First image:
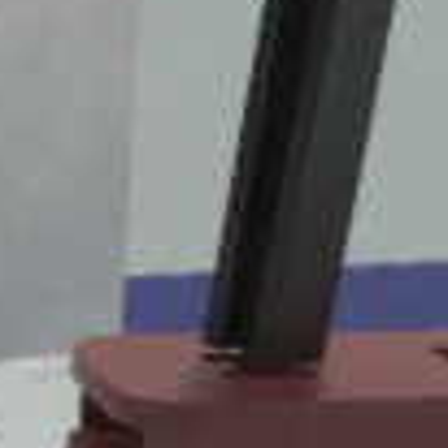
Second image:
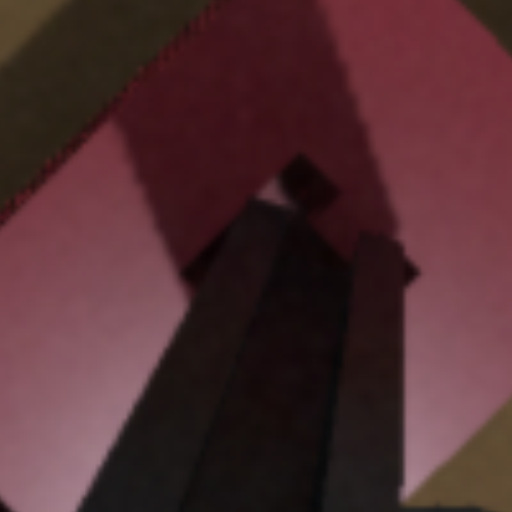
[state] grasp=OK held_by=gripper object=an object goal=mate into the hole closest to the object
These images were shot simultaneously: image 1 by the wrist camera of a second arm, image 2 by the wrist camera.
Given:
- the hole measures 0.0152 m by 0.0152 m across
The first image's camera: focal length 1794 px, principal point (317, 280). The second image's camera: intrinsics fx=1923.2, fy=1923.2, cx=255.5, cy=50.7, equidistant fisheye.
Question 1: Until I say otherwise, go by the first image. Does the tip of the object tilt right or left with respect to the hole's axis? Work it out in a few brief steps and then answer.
Tip at (262, 353)
50 mm back along its center line: (322, 41)
If it were straight, that would be at (286, 35)
The difference has a component of 36.1 px right
At about 6.62 px/mm, that's 36.1 / 6.62 = 5.5 mm
Its back end leans asin(5.5 / 50) = 6° that way, so its tip points left
So: Left
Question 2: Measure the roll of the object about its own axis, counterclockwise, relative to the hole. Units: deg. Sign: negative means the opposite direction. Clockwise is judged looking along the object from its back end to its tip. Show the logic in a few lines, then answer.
Across its tip, its midline runs from (230, 339) to (295, 366)
Matched to the hole, that would run from (247, 339) to (277, 367)
So it's rolled about 28° counterclockwise
So: 28
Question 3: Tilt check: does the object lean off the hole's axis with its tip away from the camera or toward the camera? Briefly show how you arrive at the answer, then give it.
If it were straight, the object would be seen about 77° from end-on
It's seen about 75° from end-on
Its back end leans 77 - 75 = 2° toward the camera, so its tip points away from the camera
So: Away
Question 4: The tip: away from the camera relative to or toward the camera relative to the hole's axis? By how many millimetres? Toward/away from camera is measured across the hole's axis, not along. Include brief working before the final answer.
Tip at (262, 353), hole at (258, 364)
Gap along the axis ≈ 1.6 mm
Pushed straight in, it lands at (261, 362)
Its miss has a component of 2.2 px away from the camera
Scale that way ≈ 1.5 px/mm
Offset = 2.2 / 1.5 = 1.5 mm
So: Away, 1.5 mm
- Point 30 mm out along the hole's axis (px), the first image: (272, 176)
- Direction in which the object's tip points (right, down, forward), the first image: [-0.19, 0.96, 0.22]
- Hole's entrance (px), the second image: (299, 273)
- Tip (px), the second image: (302, 294)
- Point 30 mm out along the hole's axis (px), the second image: (325, 346)
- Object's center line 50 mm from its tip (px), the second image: (260, 452)
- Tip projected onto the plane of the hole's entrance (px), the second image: (301, 291)
